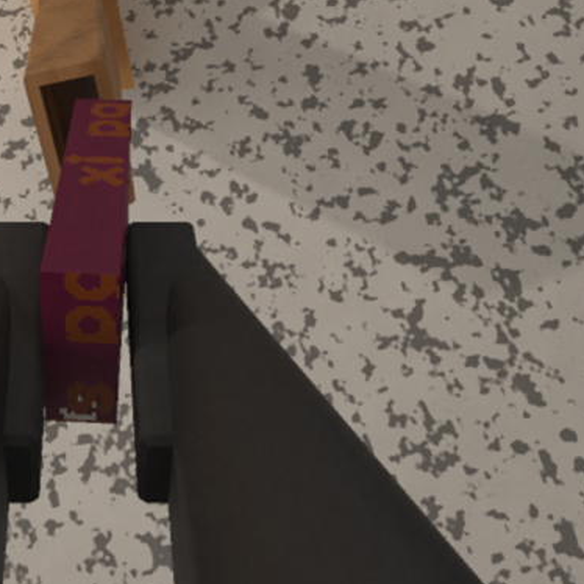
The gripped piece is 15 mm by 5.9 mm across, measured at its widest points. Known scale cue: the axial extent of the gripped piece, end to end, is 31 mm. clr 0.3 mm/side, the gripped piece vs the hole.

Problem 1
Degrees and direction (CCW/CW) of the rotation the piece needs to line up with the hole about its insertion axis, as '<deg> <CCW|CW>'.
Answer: 12.4 CCW
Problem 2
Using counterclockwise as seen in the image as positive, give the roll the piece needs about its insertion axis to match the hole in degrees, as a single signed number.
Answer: 12.4
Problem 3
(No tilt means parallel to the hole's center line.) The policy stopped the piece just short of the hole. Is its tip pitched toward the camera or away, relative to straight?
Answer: Its tip is pitched toward the camera.
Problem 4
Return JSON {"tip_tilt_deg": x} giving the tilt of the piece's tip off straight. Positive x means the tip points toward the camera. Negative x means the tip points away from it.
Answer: {"tip_tilt_deg": 3.5}
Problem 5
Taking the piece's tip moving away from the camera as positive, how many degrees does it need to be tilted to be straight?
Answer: 3.5°
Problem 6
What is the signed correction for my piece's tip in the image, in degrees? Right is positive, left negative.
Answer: -4.8°
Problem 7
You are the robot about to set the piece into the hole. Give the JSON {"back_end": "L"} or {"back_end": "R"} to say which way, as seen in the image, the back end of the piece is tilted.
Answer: {"back_end": "L"}
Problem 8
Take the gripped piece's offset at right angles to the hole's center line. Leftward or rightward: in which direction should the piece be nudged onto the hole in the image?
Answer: Leftward
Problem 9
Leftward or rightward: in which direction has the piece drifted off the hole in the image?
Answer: Rightward
